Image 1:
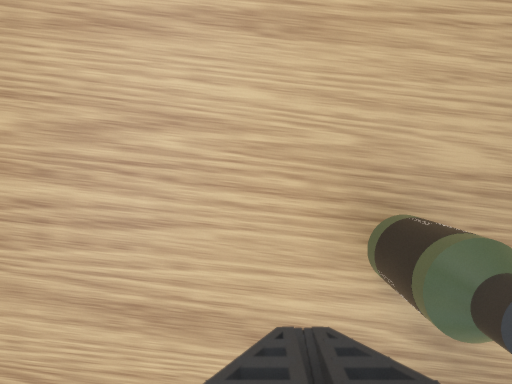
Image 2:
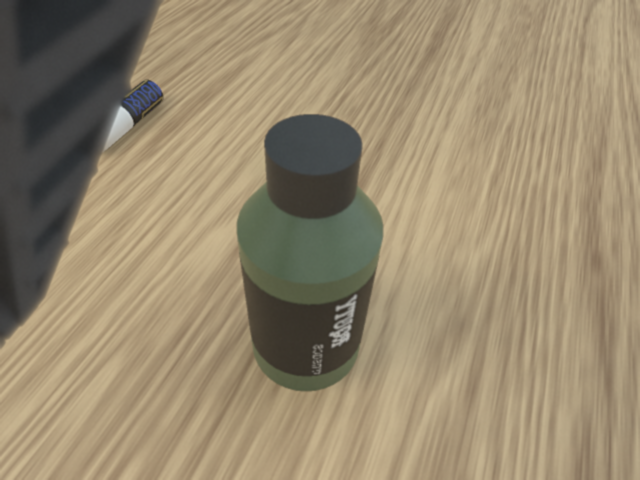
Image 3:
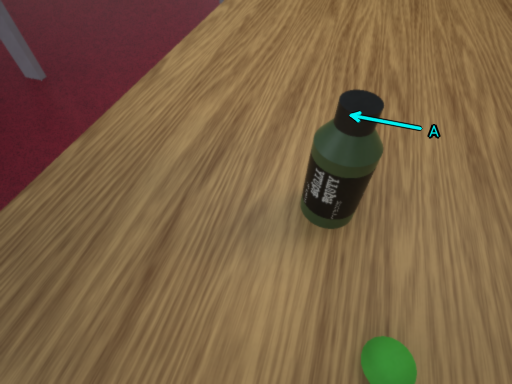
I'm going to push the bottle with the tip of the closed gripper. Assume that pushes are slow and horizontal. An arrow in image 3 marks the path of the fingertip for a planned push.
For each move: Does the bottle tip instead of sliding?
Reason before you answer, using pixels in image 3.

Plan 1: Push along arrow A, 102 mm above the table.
Center of mass: [338, 171]
Path: [420, 128] to [351, 115]
The push is 102 mm up, and the edge of the base is 25 mm past the center of mass.
Tipping takes table friction over about 0.2, and most tables have more.
Answer: Yes
